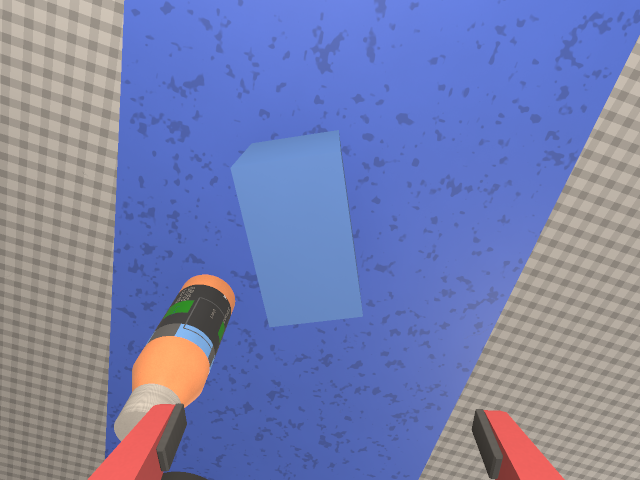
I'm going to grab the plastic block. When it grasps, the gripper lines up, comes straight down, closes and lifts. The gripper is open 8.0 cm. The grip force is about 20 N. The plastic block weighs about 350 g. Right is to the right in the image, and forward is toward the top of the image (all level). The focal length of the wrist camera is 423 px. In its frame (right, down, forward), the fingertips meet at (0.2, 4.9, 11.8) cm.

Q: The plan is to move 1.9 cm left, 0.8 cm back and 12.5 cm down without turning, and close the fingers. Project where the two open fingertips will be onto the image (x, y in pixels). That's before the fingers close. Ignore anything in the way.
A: (225, 248) and (368, 249)

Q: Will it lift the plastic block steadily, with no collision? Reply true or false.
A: false

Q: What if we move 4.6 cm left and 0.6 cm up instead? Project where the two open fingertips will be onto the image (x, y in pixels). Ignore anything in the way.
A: (11, 425) and (306, 431)

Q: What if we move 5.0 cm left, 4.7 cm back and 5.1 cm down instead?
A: (122, 399) and (304, 403)
